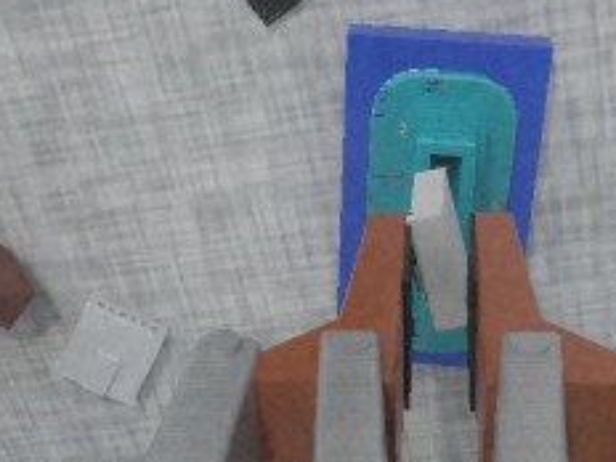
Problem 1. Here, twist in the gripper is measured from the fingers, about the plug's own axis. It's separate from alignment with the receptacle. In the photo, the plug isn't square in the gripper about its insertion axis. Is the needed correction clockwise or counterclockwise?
Clockwise
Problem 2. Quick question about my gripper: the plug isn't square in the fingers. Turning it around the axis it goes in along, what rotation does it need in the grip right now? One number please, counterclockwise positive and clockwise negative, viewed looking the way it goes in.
-13°
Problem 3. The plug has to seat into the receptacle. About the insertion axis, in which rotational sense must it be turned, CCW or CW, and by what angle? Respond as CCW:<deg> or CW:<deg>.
CW:18
